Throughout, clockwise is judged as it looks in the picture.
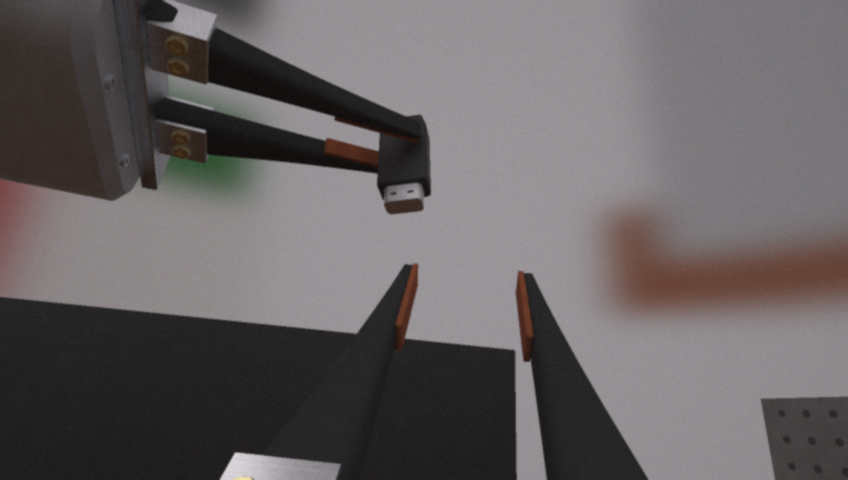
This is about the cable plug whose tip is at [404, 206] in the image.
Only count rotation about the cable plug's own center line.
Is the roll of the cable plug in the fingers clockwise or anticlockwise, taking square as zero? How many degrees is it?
31 degrees anticlockwise
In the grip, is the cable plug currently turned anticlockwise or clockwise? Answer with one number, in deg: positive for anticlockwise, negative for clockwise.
31
